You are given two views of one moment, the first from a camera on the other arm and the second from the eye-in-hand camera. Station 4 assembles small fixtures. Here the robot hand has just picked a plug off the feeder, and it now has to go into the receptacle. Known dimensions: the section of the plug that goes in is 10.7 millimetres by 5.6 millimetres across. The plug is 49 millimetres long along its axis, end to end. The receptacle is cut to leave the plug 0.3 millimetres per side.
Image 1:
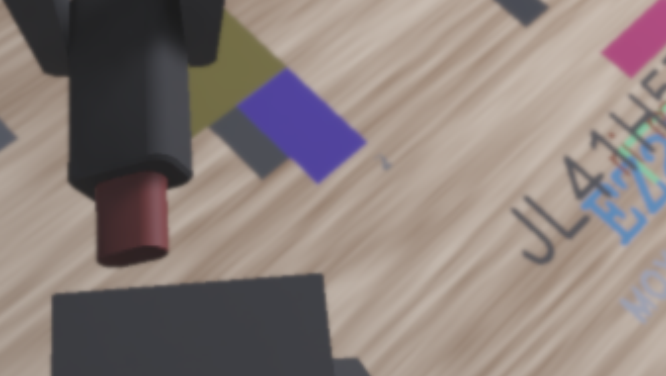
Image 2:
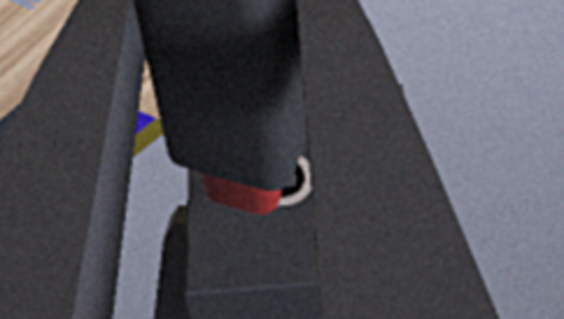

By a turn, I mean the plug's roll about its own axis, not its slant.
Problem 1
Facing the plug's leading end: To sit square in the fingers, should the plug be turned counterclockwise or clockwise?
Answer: Clockwise
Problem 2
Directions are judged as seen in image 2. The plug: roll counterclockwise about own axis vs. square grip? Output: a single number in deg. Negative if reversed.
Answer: -22
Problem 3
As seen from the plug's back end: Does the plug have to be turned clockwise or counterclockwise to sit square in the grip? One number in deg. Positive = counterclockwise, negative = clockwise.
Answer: 22
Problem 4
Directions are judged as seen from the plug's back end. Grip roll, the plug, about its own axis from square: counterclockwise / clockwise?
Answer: Clockwise
